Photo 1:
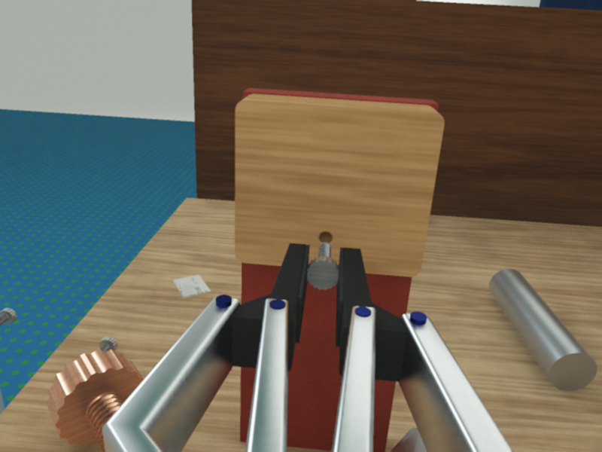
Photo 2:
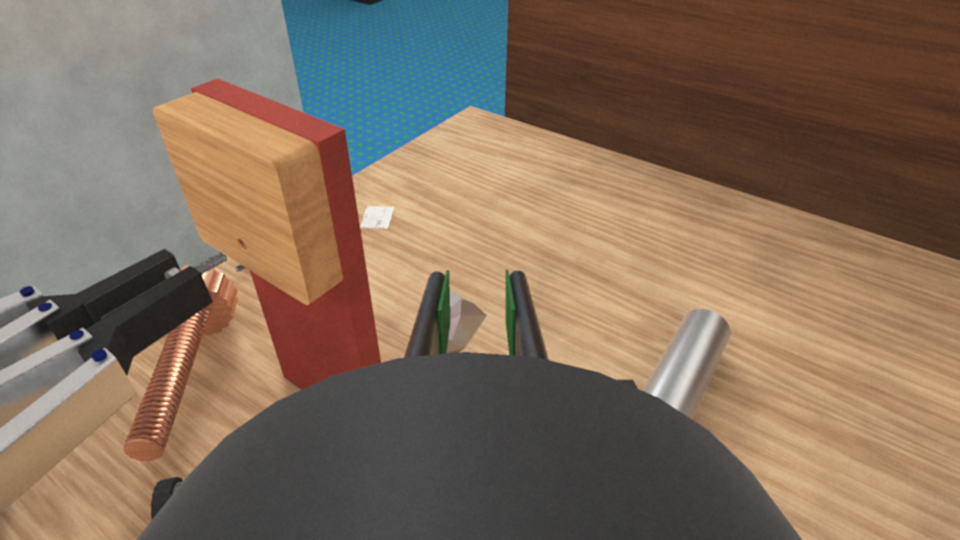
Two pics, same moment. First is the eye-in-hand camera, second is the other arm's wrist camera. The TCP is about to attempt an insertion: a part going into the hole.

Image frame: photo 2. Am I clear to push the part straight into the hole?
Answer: Yes. It's lined up and straight, so push it straight in.
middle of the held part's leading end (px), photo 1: (325,247)
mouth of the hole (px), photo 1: (325,238)
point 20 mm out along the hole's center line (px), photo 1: (324,259)
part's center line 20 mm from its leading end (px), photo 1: (323,270)
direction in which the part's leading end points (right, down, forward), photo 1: [0.08, -0.36, 0.93]
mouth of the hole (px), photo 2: (242,245)
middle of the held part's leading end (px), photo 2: (223,255)
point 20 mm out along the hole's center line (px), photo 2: (202,268)
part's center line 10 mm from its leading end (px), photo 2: (203,267)
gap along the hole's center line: 9.5 mm
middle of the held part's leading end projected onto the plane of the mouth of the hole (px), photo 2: (242,245)
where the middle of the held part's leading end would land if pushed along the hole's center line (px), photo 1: (325,238)

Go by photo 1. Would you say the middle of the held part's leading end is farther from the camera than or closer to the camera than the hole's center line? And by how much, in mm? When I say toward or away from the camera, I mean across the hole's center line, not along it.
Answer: closer, 0.2 mm
